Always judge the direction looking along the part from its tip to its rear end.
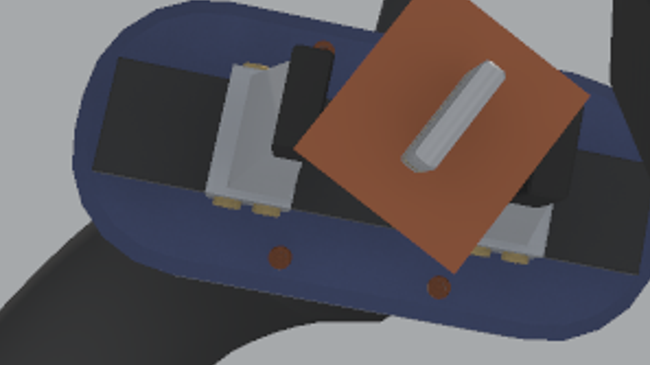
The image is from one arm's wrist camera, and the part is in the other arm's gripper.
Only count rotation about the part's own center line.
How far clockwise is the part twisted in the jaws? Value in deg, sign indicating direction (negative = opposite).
+27
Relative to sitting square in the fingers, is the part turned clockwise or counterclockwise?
Clockwise
